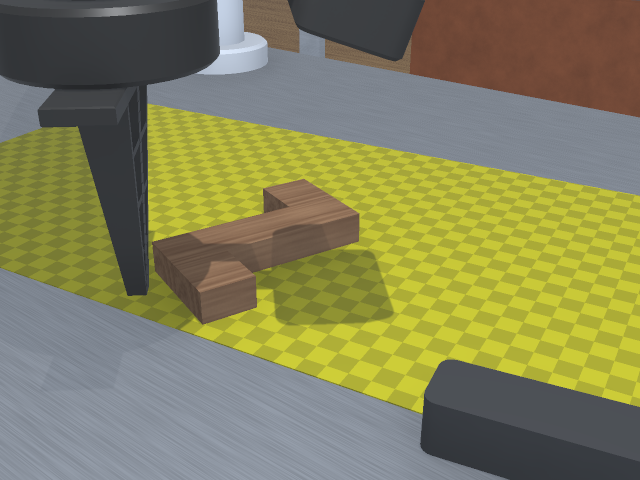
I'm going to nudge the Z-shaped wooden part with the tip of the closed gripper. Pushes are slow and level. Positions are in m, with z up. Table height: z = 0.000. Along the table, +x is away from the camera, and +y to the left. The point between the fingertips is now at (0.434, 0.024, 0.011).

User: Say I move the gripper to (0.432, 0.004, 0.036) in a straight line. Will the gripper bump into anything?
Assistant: No
